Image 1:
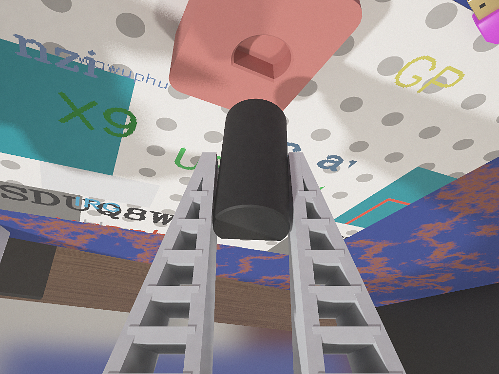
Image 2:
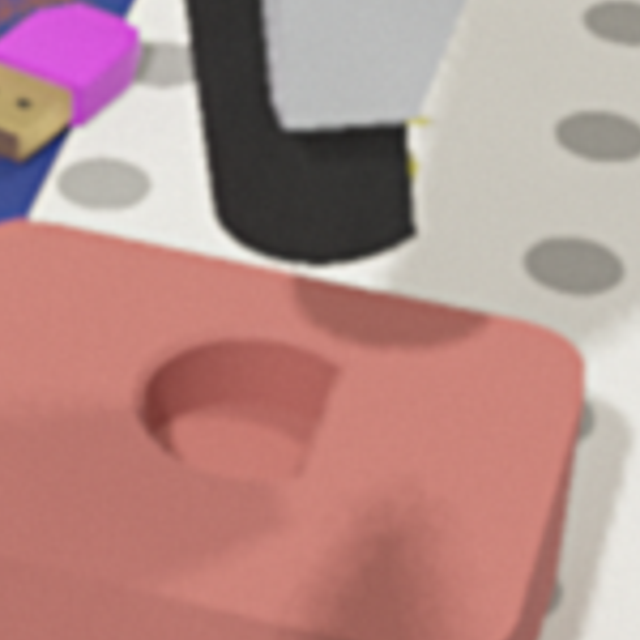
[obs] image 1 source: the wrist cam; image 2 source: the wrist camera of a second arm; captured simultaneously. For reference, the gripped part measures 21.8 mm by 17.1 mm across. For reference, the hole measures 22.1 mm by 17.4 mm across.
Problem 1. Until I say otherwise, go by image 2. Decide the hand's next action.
Swing the gripped part's back end 8 degrees to the right and 5 degrees further from the camera, pivoting on its tip. Twist it 28 degrees clockwise, as seen from its back end. Shift the gripped part 5 mm to the left and 1 mm further from the camera. Then push it straight in.
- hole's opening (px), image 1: (262, 61)
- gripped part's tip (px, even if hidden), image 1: (255, 122)
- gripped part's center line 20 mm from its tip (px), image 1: (253, 163)
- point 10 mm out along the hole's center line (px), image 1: (262, 80)
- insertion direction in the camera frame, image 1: [0.00, -0.87, 0.49]
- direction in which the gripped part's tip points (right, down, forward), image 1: [0.04, -0.77, 0.63]
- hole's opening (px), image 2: (254, 400)
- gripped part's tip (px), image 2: (327, 194)
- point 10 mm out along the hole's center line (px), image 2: (260, 318)
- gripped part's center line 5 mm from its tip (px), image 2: (323, 152)
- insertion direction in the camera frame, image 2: [-0.02, 0.84, 0.54]
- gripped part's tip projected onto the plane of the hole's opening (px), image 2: (309, 412)
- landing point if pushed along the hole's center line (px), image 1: (255, 71)

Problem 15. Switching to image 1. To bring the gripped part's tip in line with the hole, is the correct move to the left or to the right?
right

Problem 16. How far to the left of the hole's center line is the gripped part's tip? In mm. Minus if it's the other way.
3
